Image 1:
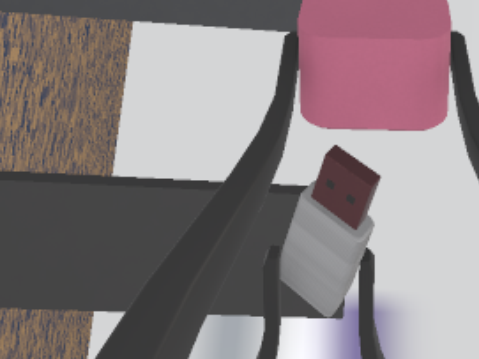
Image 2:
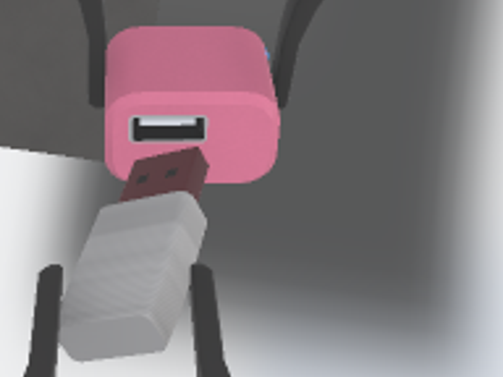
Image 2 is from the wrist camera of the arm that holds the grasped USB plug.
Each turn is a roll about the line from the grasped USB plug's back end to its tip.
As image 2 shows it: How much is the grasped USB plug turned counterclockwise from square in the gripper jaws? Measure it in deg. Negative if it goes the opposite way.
28

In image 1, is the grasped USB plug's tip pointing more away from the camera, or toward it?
toward

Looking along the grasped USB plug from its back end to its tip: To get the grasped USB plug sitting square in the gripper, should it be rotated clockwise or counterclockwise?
clockwise

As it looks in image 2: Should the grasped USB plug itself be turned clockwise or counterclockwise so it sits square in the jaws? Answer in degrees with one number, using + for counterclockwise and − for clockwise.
-28
